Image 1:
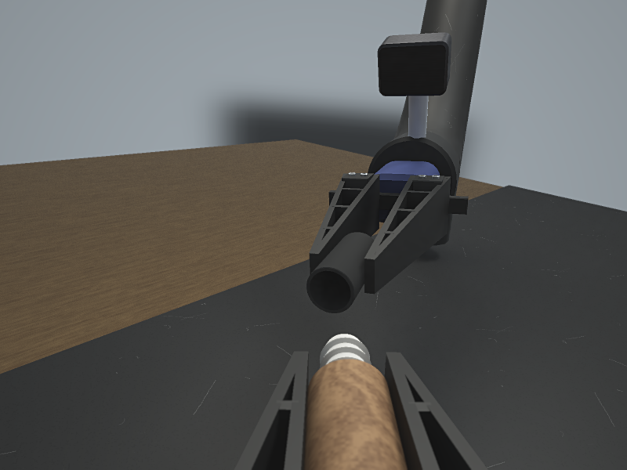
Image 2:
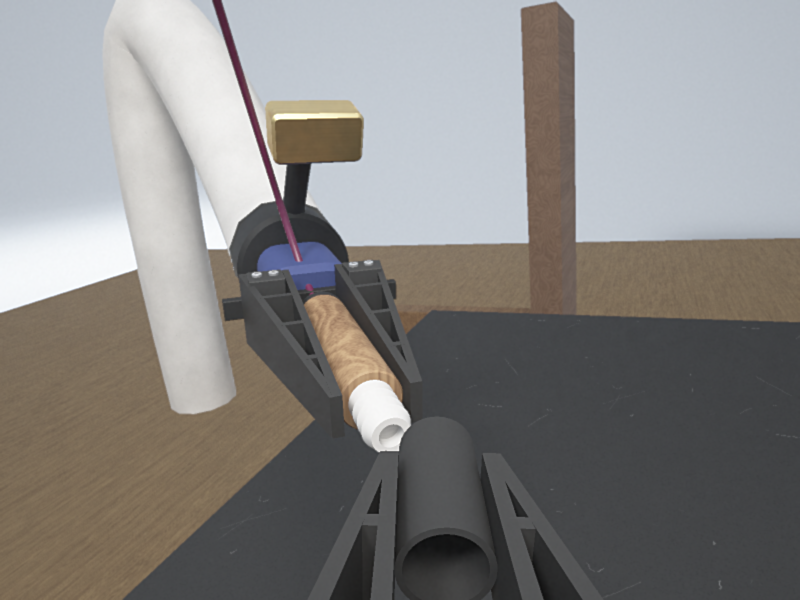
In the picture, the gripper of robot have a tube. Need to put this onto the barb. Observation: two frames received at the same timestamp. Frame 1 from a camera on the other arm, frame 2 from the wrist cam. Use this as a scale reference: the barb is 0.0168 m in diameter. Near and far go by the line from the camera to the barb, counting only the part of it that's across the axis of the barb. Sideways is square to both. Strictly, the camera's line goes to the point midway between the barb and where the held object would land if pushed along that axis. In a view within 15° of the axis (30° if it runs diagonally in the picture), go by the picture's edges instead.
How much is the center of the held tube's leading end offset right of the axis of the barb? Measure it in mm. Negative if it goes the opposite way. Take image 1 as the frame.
-4
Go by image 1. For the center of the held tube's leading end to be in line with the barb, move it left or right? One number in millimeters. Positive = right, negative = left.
4
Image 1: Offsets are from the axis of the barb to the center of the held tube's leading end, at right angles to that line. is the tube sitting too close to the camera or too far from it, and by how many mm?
too close to the camera, 11 mm
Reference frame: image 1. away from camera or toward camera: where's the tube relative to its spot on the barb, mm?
toward camera, 11 mm
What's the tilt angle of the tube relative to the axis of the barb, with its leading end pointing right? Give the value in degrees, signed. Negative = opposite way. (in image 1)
-20
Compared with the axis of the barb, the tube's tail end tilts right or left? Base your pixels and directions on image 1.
right
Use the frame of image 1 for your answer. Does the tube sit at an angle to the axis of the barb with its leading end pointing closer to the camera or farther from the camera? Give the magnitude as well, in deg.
farther, 1 degree
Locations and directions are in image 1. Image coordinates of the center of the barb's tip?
(343, 350)
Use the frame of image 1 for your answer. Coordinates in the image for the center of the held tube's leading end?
(329, 290)
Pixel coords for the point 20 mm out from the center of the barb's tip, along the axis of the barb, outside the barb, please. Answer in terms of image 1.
(341, 322)
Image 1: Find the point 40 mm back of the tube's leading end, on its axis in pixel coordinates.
(356, 254)
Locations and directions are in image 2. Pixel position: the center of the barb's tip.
(391, 435)
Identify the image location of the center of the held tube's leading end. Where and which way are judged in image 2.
(436, 449)
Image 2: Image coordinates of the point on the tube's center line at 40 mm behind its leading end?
(444, 558)
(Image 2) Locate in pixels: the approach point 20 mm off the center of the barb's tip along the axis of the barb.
(413, 473)
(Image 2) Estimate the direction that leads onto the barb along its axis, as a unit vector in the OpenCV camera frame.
[-0.33, -0.33, 0.89]
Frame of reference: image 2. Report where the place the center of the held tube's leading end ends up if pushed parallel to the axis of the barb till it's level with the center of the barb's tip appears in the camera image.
(404, 403)
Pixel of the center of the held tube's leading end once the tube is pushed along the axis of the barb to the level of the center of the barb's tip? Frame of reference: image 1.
(331, 322)
